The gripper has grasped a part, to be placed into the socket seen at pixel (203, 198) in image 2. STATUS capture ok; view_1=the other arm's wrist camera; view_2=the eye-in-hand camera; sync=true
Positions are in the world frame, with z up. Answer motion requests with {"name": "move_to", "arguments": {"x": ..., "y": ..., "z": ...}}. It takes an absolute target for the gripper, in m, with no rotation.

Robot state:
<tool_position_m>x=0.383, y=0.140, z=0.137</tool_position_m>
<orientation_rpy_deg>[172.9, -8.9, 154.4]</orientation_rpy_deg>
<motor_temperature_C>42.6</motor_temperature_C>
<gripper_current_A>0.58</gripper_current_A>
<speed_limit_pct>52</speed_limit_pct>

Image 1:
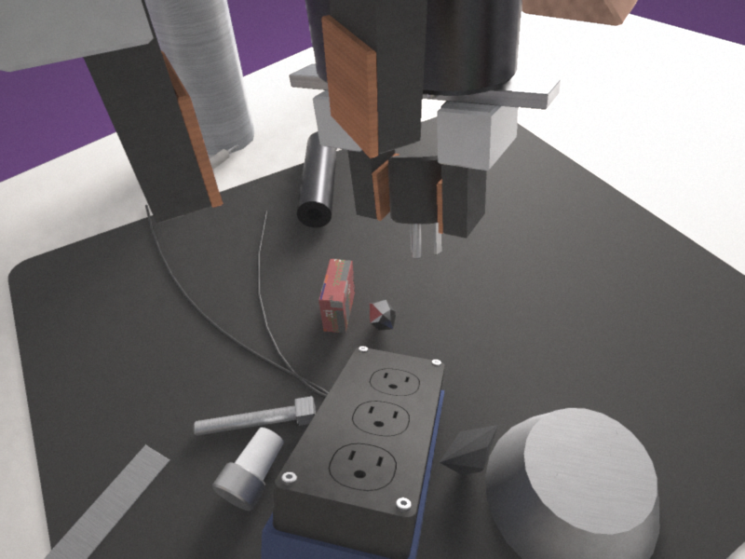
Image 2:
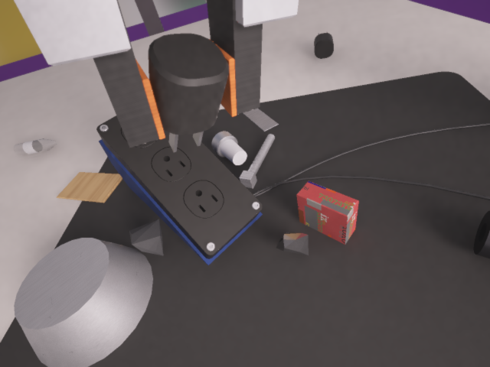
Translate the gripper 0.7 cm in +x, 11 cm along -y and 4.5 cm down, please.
{"name": "move_to", "arguments": {"x": 0.390, "y": 0.030, "z": 0.092}}
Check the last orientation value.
[172.9, -8.9, 154.4]
